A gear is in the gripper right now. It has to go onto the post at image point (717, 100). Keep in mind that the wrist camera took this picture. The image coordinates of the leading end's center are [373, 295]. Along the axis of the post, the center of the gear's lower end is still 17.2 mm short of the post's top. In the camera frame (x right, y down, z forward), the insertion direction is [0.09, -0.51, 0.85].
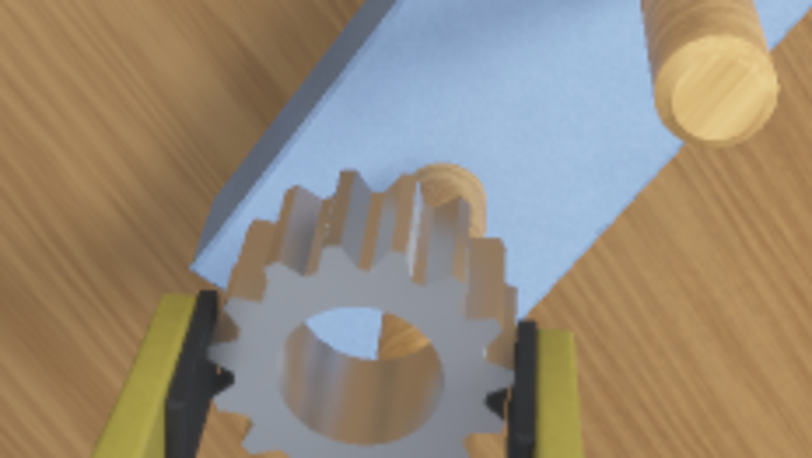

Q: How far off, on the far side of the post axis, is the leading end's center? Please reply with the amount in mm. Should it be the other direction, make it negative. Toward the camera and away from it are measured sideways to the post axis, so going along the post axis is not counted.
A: 10.8
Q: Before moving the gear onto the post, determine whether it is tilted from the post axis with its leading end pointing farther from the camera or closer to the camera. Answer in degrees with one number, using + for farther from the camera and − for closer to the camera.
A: -2
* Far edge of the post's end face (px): [715, 140]
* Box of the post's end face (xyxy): [672, 58, 762, 140]
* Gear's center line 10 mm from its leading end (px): [363, 357]
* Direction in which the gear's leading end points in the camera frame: [0.09, -0.54, 0.84]
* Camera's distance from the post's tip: 16.6 cm
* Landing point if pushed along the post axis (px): [387, 207]
